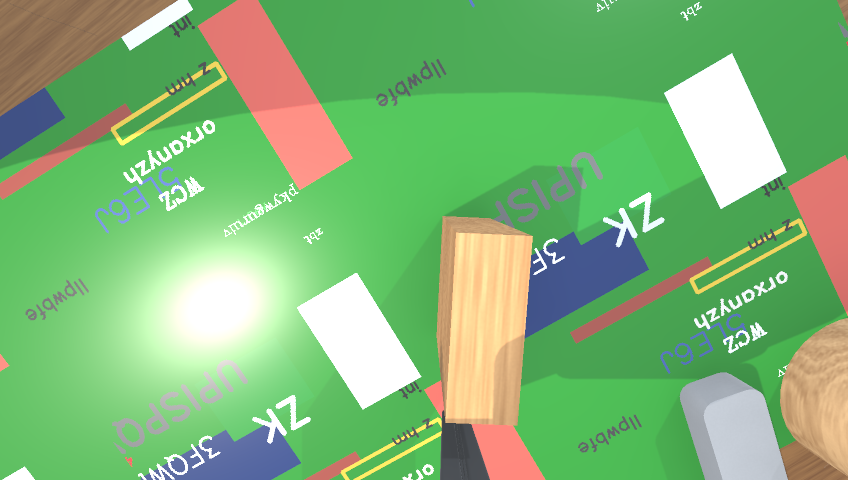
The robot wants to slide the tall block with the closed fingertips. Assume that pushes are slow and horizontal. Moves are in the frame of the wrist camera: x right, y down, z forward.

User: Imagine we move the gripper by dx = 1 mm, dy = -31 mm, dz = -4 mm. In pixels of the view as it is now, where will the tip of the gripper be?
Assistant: (458, 347)

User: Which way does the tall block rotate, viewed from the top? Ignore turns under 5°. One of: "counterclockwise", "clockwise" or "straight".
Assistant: straight
